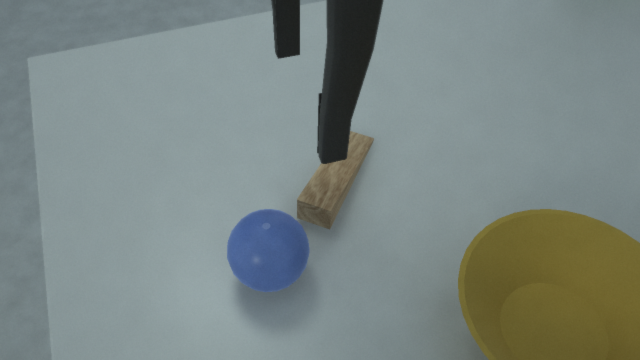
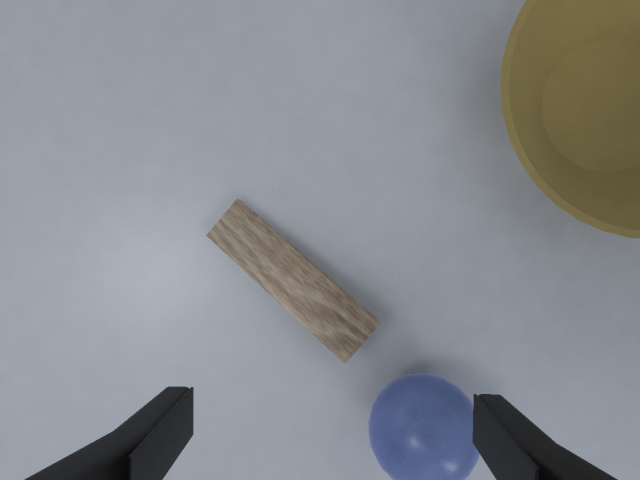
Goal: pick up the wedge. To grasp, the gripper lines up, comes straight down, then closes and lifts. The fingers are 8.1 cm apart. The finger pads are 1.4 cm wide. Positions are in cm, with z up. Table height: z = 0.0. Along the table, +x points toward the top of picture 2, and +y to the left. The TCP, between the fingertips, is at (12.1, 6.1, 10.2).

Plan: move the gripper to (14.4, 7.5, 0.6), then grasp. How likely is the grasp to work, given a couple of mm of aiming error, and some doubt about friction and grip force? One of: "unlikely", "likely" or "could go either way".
likely

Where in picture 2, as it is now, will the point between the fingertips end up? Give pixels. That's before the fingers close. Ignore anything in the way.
(303, 289)

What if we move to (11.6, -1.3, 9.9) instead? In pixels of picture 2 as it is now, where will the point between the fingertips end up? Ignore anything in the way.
(584, 429)

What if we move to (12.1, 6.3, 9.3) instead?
(323, 402)

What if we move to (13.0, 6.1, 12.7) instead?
(331, 419)

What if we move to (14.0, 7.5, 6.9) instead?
(292, 325)

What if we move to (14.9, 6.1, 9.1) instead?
(329, 312)

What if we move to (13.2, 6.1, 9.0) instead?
(331, 364)

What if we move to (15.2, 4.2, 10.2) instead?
(396, 307)
